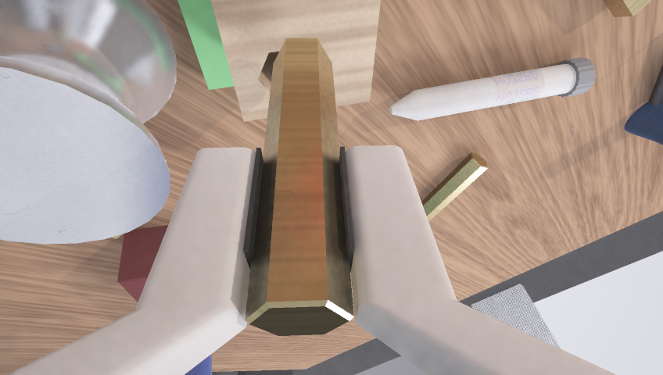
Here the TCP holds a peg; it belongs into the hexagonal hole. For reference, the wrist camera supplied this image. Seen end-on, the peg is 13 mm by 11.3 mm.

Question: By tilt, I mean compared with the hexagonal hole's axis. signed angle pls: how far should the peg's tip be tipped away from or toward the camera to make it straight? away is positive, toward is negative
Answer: -3°
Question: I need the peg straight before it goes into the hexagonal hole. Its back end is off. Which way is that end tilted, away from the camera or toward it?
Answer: Toward the camera.
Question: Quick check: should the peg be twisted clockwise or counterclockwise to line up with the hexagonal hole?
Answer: counterclockwise
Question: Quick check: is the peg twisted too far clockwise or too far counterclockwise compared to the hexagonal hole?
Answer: clockwise
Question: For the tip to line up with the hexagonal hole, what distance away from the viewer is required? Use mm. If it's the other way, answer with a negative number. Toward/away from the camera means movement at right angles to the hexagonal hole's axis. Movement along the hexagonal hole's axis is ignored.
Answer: 7
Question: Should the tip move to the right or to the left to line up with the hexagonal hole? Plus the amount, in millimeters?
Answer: left, 4 mm
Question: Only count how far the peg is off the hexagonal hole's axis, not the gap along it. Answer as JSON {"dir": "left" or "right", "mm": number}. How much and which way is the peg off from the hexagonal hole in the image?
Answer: {"dir": "right", "mm": 4}
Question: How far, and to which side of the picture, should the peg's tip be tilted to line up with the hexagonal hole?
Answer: 11° to the left
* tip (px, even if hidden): (302, 62)
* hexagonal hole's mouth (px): (287, 74)
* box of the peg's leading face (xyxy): [277, 39, 327, 82]
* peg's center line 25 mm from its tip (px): (301, 139)
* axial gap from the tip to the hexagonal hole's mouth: 7 mm
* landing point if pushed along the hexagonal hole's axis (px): (297, 45)
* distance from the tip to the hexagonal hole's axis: 8 mm
